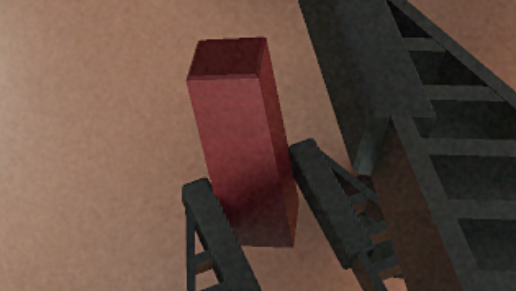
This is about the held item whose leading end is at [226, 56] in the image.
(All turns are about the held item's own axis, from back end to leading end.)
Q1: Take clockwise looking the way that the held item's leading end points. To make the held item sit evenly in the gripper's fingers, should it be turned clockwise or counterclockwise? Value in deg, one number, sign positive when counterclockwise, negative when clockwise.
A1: -32

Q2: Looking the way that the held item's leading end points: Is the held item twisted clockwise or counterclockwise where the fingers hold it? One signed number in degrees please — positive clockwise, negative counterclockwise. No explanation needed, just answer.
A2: -32
